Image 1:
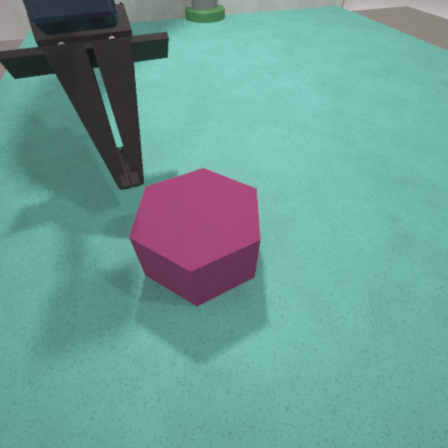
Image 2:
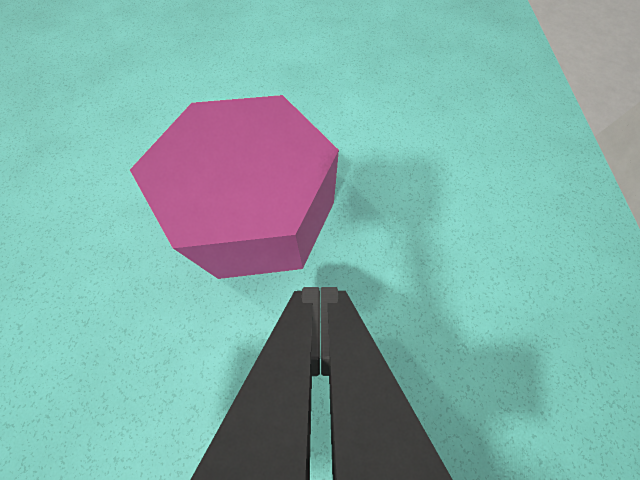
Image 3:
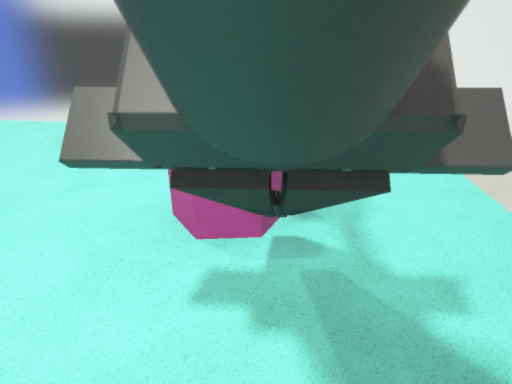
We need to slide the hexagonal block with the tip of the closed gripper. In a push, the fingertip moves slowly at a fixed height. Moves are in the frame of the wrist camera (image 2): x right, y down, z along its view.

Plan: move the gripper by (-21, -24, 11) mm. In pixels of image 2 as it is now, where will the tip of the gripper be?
(269, 232)

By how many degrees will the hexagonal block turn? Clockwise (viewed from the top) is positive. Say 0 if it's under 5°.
0
